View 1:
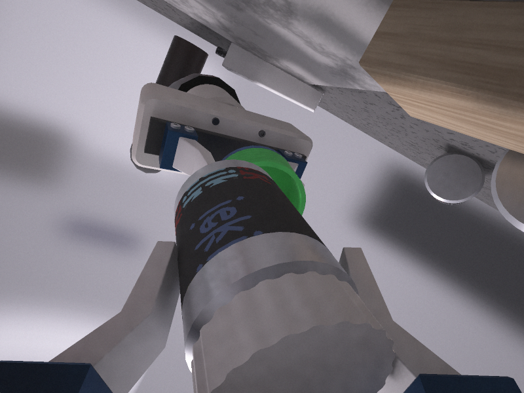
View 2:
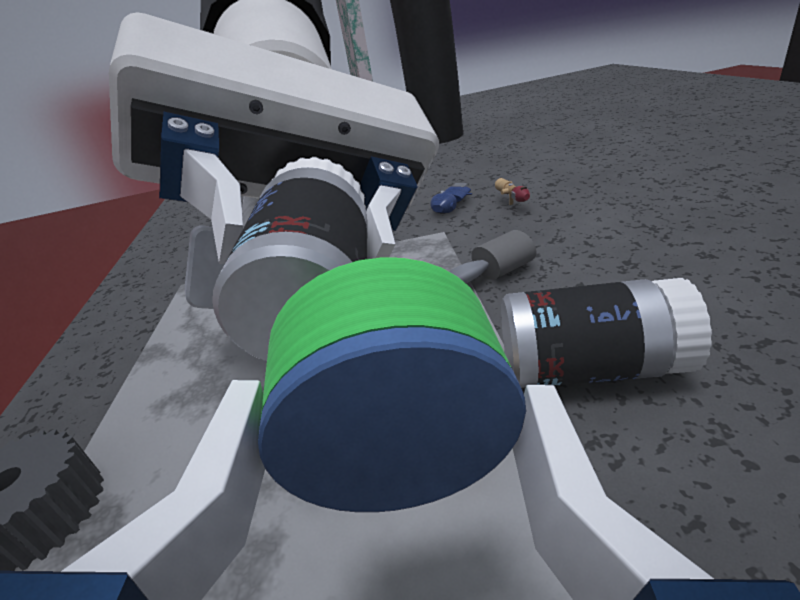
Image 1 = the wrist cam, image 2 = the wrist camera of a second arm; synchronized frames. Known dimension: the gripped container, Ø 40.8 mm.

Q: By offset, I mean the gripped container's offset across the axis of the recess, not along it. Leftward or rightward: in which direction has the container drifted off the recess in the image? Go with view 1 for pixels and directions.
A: Leftward

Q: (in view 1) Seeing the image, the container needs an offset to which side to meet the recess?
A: The right

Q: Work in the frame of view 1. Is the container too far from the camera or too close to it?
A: Too close to the camera, by 19.3 mm.

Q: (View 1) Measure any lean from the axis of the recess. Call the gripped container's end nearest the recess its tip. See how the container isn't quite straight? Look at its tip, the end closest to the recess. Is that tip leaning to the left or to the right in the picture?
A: Left
